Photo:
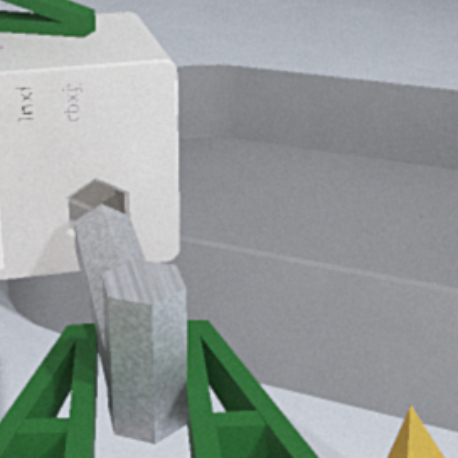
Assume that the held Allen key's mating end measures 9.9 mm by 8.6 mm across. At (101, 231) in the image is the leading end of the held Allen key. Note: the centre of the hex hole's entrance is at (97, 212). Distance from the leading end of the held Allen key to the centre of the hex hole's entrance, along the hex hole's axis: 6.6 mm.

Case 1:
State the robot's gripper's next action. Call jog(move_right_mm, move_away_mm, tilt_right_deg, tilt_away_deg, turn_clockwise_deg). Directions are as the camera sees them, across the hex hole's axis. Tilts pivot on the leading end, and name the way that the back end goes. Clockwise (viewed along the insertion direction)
jog(0.2, 0.1, 0, 0, 0)
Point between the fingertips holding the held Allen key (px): (138, 339)
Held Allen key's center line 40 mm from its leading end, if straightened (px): (150, 394)
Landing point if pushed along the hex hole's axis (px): (96, 212)
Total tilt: 0°
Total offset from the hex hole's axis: 0.2 mm
